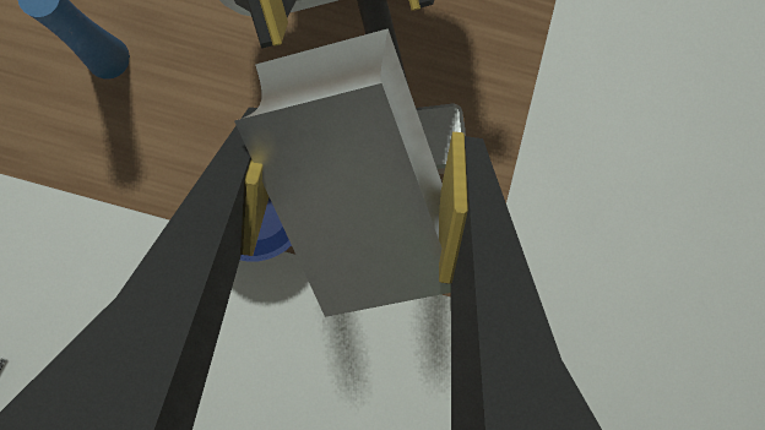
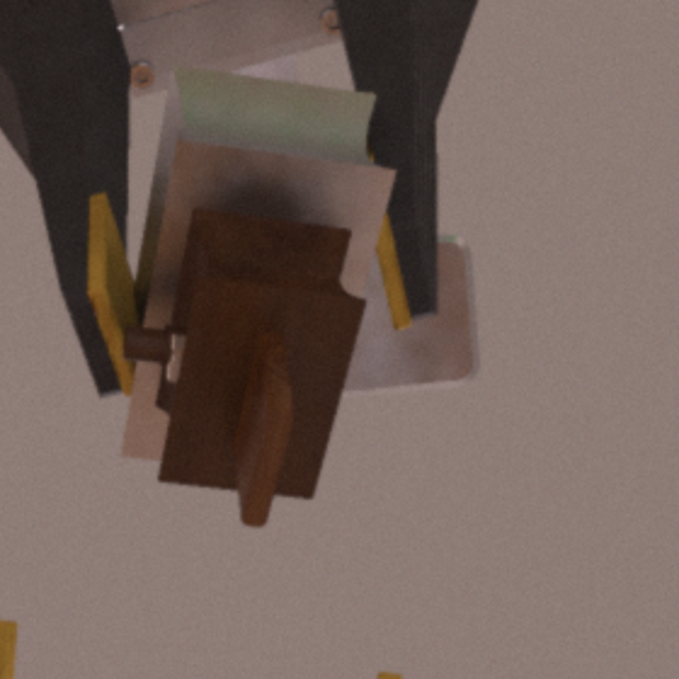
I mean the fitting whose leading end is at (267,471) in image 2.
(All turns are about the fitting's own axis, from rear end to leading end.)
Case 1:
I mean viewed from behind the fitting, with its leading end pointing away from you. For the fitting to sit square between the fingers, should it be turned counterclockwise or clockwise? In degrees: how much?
25° clockwise

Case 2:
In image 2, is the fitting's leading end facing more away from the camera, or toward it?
toward
